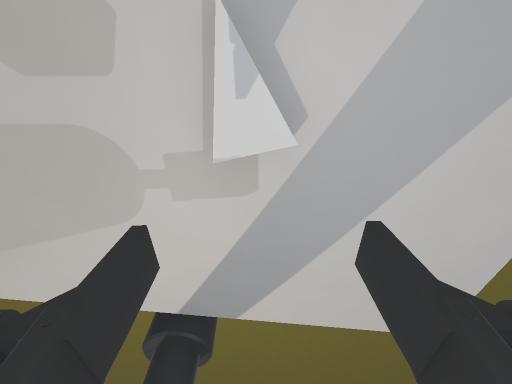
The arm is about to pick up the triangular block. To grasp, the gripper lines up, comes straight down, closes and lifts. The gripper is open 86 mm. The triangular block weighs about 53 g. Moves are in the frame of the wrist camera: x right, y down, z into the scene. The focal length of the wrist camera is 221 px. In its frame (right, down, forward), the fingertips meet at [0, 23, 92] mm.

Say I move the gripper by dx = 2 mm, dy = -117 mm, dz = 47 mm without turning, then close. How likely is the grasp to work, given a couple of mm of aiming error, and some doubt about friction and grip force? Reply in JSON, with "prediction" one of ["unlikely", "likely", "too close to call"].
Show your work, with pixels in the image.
Open fingertips: [190, 43] and [327, 40]
Their height above the table: 4 mm
Way in: clear.
The fingers overlap it by 17 mm from their tips.
Width at the pads: 20 mm
Once gripped, the pads press on it about 20° from head-on.
Weight: about 53 g
Center of mass: [244, 108], 38 mm horizontally from the middle of where it's gripped
The pads can hold that.
Answer: {"prediction": "likely"}

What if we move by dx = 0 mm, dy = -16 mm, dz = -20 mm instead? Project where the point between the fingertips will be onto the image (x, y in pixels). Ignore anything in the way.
[257, 212]

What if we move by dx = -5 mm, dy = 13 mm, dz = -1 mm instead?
[244, 278]

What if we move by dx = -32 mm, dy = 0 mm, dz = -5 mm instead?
[175, 249]

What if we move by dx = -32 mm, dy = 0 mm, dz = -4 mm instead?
[177, 248]
